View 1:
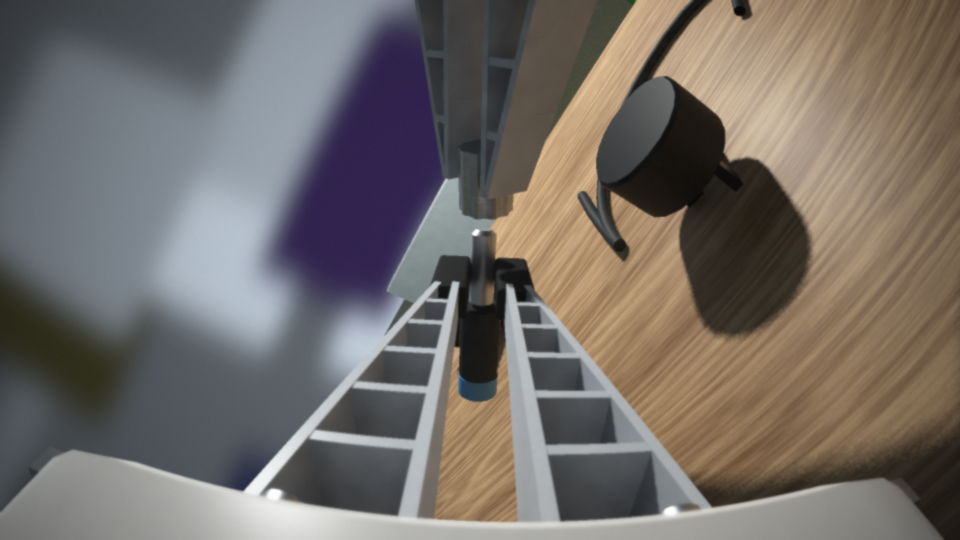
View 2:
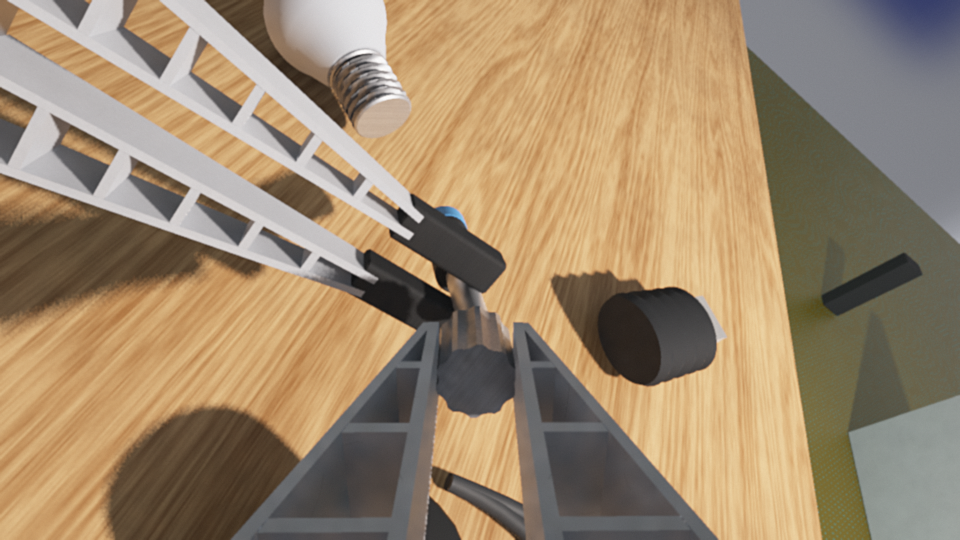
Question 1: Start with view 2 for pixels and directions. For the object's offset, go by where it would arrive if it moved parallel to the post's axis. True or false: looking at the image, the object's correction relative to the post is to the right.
True
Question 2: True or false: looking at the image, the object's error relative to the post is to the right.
False
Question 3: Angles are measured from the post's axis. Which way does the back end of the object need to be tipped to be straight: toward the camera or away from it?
The back end needs to be tipped away from the camera.
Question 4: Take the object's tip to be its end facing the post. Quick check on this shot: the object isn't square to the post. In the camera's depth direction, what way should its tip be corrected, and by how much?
Toward the camera, 12°
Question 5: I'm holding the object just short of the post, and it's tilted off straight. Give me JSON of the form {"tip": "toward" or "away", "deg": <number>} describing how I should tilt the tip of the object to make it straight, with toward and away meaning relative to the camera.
{"tip": "toward", "deg": 12}
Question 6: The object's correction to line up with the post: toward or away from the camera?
Away
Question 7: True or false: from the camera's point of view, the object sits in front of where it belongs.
True
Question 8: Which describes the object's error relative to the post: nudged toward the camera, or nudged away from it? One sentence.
It's nudged toward the camera.
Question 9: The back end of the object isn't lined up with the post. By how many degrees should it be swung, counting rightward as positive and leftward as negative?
+6°
